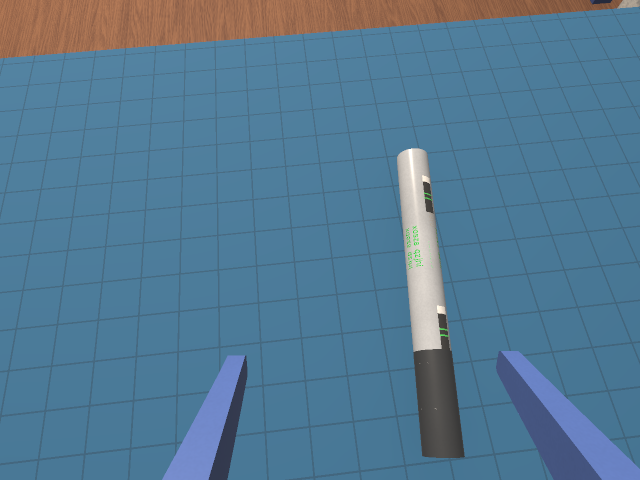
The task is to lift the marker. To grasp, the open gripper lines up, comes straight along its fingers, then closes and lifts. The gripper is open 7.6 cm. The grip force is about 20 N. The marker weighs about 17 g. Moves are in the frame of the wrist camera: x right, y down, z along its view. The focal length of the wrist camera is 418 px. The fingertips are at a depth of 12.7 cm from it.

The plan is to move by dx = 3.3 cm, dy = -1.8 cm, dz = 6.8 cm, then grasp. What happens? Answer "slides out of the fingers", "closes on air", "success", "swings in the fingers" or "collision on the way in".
success

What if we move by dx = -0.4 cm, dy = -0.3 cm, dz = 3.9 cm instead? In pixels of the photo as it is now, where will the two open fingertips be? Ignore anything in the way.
[252, 326] and [444, 323]

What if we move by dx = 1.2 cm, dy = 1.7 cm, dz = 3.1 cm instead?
[291, 384] and [493, 380]

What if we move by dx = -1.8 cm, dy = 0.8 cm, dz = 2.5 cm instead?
[209, 365] and [418, 361]

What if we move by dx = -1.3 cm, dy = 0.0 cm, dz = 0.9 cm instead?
[211, 355] and [445, 351]

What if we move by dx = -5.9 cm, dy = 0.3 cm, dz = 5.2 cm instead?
[130, 335] and [308, 332]
